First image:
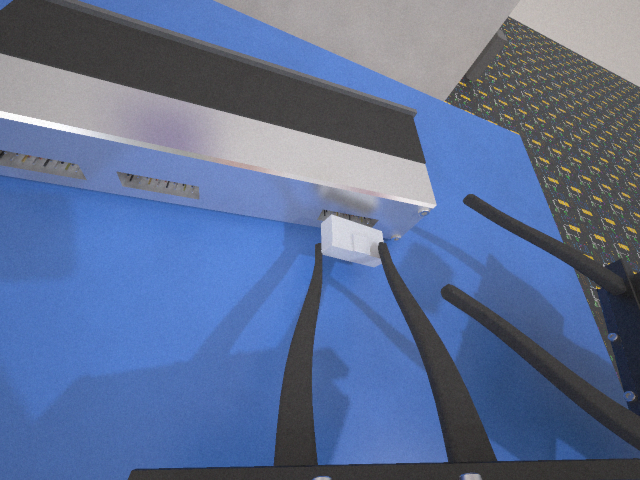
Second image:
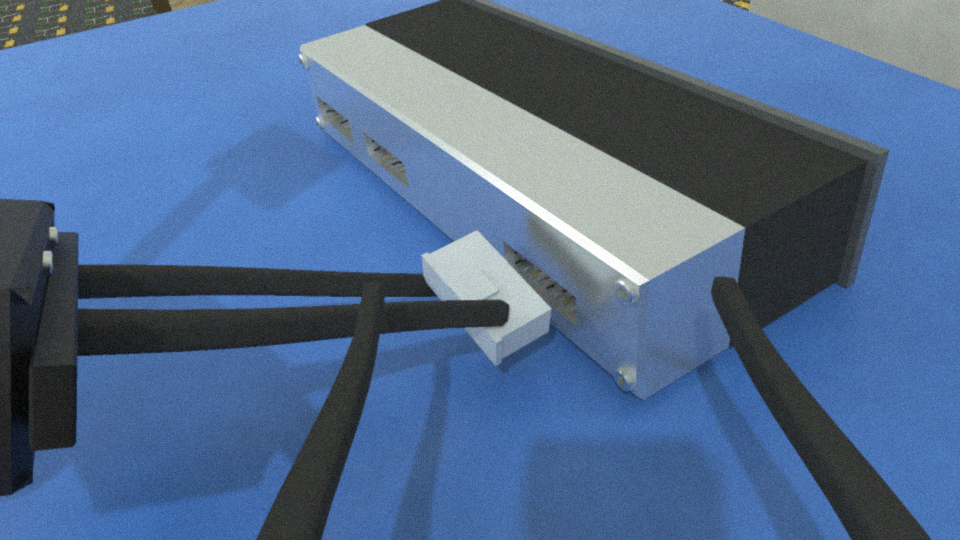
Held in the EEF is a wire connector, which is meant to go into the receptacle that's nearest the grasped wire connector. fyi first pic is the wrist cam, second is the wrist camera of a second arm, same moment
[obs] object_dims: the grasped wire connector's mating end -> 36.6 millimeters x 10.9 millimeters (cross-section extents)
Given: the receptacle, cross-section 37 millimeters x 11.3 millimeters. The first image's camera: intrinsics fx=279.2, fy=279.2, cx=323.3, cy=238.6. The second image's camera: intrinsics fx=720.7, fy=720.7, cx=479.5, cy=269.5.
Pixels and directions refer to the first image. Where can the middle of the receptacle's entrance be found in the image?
[348, 219]
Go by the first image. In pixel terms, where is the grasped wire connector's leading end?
[352, 227]
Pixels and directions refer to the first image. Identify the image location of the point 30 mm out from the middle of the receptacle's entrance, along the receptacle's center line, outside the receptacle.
[351, 263]
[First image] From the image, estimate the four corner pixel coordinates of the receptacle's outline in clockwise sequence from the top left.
[322, 209], [379, 219], [370, 229], [317, 219]
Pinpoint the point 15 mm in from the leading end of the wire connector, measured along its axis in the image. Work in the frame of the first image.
[354, 249]
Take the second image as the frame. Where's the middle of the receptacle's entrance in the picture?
[538, 282]
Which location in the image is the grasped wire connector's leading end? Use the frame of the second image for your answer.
[512, 279]
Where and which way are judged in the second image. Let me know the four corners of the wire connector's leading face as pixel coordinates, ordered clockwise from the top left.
[477, 229], [552, 308], [549, 331], [477, 253]
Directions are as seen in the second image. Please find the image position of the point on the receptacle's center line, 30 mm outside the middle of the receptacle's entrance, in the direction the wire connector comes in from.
[455, 324]
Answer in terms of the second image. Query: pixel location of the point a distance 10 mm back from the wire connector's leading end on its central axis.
[485, 294]
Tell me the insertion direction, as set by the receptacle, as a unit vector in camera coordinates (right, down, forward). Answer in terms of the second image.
[0.83, -0.40, 0.37]
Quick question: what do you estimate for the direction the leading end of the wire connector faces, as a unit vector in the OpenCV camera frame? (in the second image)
[0.82, -0.43, 0.37]
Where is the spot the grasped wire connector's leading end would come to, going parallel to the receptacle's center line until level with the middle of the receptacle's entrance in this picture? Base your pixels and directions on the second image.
[536, 267]
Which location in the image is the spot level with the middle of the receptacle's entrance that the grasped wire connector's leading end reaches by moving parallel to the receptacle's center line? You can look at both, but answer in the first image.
[351, 214]
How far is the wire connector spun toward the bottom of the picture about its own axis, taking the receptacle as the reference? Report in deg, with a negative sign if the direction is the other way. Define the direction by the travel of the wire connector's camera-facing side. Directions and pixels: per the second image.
13
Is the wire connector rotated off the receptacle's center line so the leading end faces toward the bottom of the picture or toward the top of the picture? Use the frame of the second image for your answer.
up
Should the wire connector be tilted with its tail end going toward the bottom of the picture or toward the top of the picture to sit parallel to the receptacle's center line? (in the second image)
up
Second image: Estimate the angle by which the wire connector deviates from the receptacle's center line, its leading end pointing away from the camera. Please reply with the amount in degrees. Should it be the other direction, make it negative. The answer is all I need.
-1
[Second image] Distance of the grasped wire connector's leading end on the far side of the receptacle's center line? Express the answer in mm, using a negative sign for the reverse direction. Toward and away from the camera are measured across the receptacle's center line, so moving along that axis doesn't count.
-3.6
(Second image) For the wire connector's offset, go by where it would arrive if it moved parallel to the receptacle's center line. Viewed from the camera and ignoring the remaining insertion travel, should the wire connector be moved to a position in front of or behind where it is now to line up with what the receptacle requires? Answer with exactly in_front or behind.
behind
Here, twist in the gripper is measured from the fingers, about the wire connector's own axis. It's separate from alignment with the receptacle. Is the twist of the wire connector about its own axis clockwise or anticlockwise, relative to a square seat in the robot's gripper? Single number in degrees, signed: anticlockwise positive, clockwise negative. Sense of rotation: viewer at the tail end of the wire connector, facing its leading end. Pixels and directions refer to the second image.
-32
